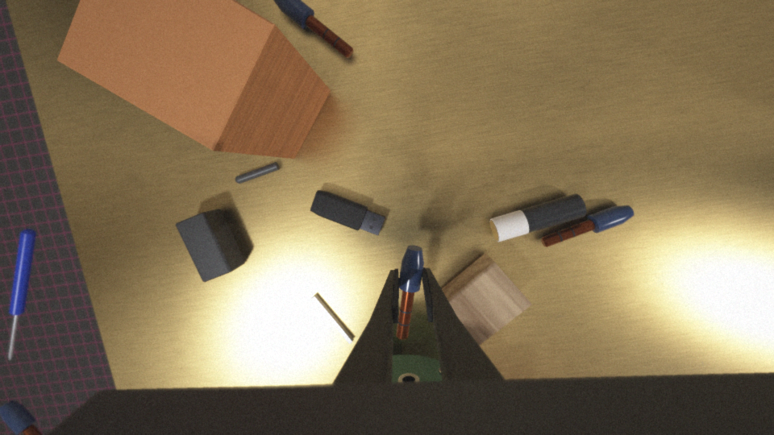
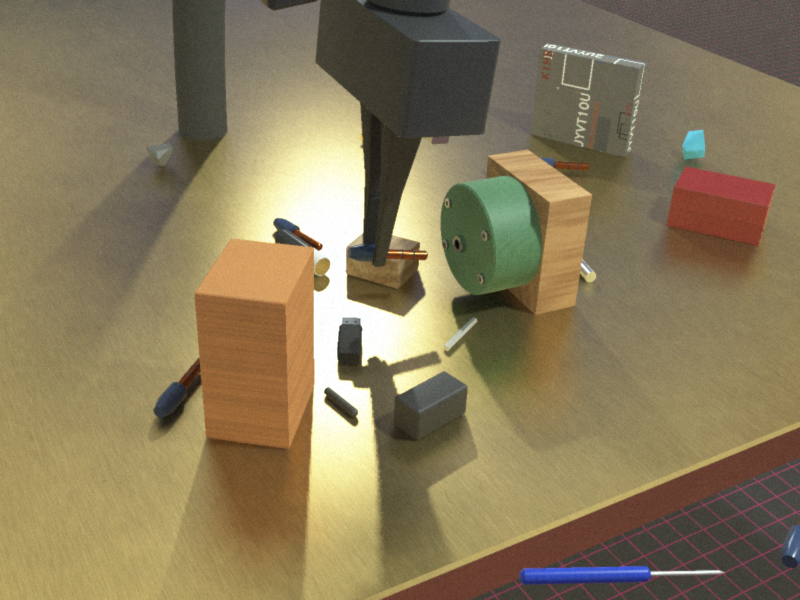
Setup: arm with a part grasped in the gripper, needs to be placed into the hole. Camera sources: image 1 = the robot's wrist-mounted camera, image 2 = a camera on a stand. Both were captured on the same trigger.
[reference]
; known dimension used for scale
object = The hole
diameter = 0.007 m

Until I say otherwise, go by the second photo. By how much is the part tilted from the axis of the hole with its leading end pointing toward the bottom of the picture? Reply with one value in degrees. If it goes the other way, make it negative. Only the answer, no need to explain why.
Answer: +13
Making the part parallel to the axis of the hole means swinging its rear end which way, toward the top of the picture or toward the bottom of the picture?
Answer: Down
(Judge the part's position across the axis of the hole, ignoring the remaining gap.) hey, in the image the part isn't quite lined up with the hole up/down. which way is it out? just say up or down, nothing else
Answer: down
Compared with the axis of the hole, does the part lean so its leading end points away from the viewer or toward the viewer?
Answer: Toward
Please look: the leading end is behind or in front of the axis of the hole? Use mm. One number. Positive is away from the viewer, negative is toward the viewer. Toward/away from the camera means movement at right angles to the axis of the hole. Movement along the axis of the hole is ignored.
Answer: -0.5
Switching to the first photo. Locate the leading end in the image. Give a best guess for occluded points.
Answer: [401, 337]
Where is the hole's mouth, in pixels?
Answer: [408, 379]
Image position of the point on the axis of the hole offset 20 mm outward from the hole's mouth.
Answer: [406, 345]
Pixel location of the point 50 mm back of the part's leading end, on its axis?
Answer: [414, 250]
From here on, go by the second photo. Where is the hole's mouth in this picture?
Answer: [457, 244]
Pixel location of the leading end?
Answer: [426, 255]
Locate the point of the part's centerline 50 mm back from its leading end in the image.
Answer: [351, 252]
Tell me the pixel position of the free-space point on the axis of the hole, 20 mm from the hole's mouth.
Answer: [429, 249]
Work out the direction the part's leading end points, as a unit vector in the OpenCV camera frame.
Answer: [0.95, 0.02, 0.31]
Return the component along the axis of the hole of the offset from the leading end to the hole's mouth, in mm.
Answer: 23.2 mm
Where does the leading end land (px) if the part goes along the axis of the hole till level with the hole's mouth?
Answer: [458, 249]
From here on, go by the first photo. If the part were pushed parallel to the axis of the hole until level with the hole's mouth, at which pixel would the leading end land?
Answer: [404, 377]
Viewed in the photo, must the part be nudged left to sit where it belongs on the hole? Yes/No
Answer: No
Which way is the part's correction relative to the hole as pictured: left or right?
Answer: Right
